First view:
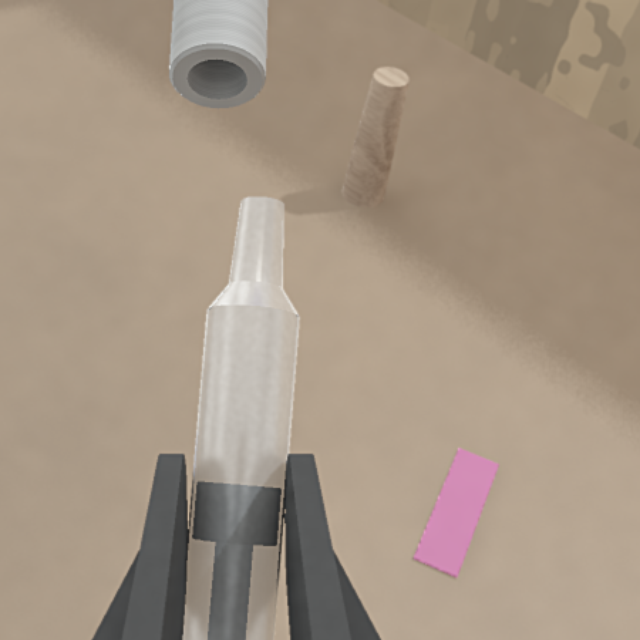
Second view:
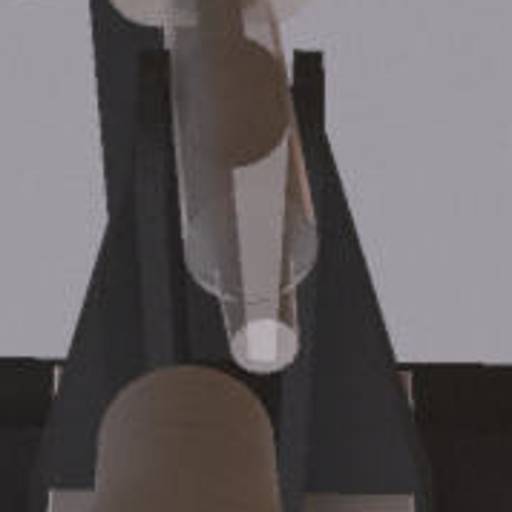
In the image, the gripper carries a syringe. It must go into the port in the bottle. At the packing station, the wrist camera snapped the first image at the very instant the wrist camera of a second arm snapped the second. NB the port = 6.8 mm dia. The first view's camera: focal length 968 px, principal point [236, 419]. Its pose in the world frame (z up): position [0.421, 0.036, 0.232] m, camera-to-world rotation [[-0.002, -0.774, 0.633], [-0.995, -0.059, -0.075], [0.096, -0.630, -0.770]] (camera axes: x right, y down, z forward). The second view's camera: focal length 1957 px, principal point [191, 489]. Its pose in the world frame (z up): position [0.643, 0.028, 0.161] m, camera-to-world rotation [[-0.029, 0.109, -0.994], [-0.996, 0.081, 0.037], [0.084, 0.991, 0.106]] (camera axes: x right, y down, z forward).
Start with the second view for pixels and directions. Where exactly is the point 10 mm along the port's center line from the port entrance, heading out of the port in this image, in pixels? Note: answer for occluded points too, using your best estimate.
[186, 381]

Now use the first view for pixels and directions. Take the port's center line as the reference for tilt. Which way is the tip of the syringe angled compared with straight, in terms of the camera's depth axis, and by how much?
Toward the camera, 15°

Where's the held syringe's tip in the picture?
[262, 203]

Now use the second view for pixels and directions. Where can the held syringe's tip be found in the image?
[264, 346]

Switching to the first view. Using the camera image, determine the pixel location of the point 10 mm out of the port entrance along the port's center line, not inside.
[213, 154]

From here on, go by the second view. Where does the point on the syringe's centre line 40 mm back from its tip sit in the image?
[225, 63]

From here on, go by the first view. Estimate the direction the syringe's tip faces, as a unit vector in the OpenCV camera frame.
[0.08, -0.99, 0.07]

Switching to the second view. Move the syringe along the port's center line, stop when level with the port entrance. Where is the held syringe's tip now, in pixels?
[273, 440]

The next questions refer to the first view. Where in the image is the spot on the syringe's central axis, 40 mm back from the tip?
[231, 575]

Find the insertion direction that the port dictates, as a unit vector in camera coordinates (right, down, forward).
[0.03, -0.94, 0.33]

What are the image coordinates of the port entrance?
[217, 79]

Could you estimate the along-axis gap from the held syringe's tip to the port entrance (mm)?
15.8 mm

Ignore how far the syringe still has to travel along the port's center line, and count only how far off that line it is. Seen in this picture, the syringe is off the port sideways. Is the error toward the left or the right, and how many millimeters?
Toward the right, 5.5 mm

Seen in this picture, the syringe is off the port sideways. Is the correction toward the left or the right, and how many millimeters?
Toward the left, 5.5 mm

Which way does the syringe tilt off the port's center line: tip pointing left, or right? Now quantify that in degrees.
Right, 3 degrees

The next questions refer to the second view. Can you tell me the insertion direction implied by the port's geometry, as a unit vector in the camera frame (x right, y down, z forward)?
[0.00, 0.44, -0.90]

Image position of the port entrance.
[186, 443]

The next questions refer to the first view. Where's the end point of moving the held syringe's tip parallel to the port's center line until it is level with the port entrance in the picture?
[265, 82]

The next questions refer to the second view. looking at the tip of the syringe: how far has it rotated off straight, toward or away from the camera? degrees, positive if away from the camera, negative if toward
+15°

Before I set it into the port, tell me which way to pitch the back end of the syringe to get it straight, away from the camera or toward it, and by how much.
Away from the camera by 15°
